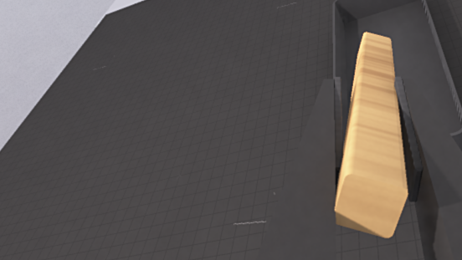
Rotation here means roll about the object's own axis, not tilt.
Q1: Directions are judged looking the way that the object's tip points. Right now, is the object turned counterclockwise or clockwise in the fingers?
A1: Clockwise
